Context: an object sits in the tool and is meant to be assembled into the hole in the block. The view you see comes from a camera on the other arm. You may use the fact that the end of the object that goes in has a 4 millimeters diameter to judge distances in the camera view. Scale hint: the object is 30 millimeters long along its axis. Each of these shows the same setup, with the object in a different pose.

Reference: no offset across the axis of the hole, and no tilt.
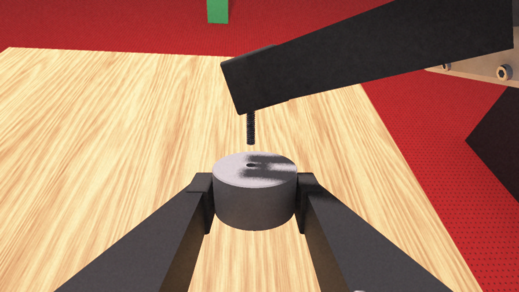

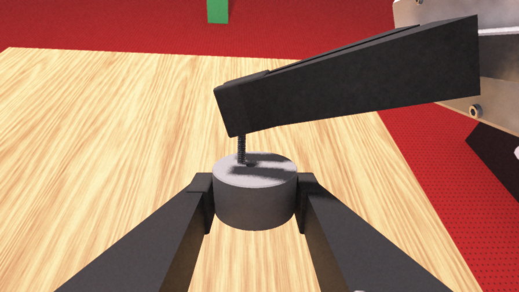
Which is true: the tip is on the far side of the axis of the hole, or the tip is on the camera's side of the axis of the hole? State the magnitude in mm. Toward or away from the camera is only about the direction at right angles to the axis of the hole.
Far side, 2.7 mm
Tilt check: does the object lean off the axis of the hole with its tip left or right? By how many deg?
Left, 2 degrees

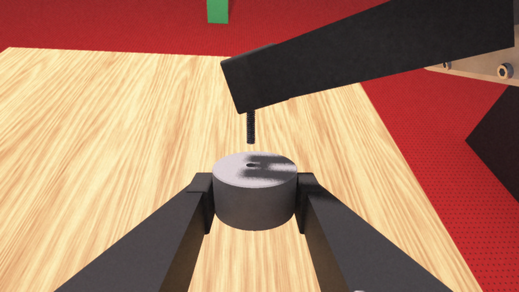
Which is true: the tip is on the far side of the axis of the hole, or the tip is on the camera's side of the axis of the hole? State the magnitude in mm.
0.0 mm
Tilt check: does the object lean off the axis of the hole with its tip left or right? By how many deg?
0 degrees

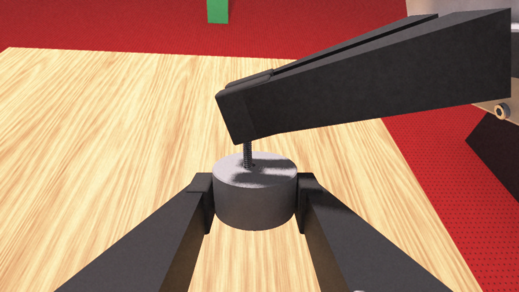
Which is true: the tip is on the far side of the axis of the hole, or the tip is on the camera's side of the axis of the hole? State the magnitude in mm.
Camera's side, 3.0 mm
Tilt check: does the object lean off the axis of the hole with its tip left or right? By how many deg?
Right, 1 degree

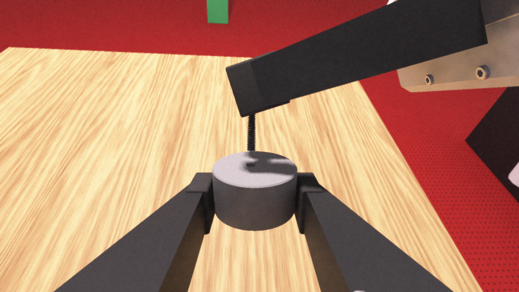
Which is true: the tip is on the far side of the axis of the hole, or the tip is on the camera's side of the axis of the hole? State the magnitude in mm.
Far side, 1.2 mm
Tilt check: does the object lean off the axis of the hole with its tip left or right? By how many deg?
Left, 1 degree

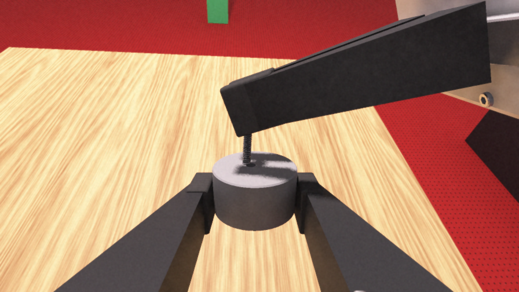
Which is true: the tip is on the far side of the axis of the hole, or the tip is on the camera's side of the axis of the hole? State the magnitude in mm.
Far side, 2.0 mm
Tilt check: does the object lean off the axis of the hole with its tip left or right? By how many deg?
Left, 3 degrees

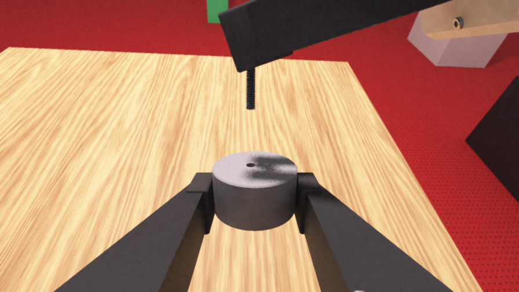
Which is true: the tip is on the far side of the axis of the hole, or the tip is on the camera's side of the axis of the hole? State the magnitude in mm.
Camera's side, 0.1 mm
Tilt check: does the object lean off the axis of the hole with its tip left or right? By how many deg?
Left, 1 degree

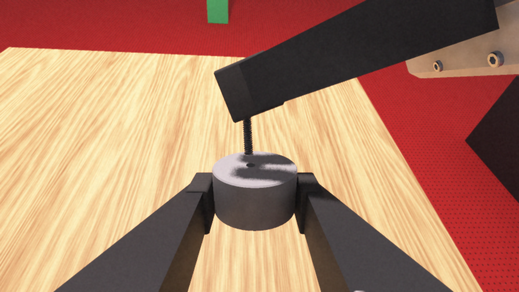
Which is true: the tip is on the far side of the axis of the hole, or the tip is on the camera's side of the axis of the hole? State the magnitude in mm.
Camera's side, 3.5 mm
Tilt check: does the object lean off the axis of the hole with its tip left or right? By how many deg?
Right, 3 degrees
